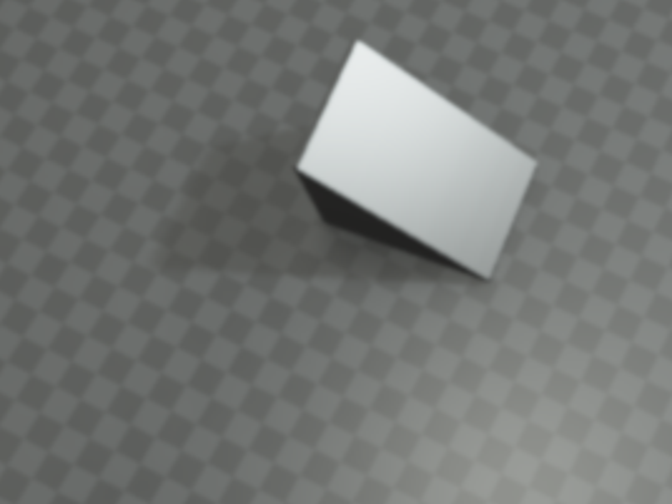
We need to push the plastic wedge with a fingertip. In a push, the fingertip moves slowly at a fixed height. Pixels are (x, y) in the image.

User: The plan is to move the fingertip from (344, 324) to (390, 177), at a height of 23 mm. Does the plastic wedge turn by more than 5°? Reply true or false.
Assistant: false

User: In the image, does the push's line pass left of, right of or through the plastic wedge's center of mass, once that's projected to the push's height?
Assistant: Through it

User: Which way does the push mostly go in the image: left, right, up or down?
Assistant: up
